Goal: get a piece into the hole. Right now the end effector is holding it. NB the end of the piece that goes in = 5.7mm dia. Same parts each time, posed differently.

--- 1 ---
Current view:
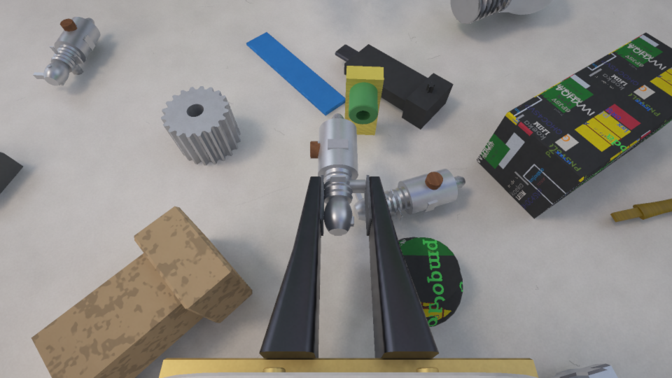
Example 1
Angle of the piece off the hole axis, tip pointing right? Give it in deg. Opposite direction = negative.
-3
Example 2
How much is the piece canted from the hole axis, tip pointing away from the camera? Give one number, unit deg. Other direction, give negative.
0
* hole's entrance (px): [363, 115]
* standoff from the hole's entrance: 4.0 mm

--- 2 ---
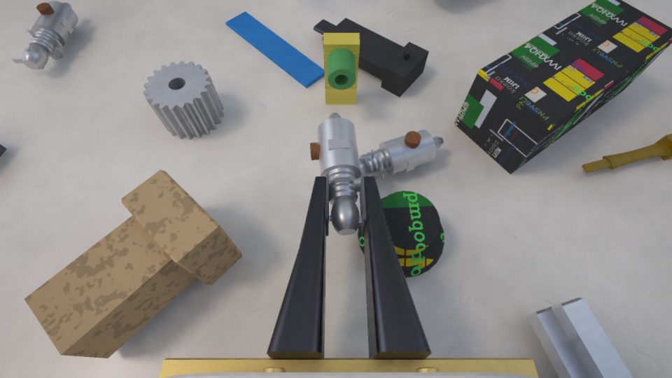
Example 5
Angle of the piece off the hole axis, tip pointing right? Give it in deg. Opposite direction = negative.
-5
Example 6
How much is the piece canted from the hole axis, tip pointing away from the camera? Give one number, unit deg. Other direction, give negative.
-1
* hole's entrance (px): [341, 80]
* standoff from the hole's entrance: 20.8 mm

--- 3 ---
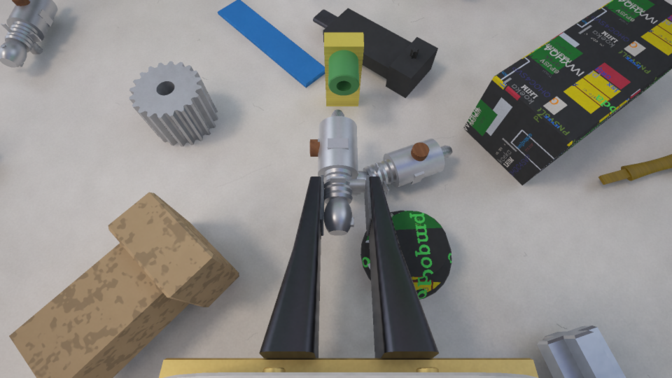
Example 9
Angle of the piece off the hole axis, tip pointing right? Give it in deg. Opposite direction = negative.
0
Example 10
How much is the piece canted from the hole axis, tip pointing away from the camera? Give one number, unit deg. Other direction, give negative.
0
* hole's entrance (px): [343, 86]
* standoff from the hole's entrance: 9.4 mm

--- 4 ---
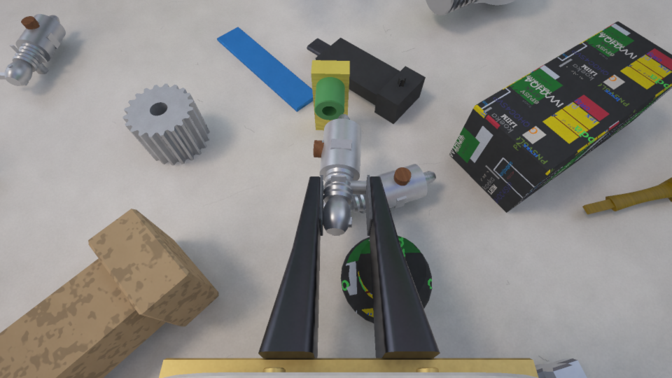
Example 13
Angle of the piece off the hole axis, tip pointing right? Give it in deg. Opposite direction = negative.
2
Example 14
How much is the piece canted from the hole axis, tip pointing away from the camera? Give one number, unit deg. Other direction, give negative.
1
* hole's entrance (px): [329, 111]
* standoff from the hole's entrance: 2.6 mm
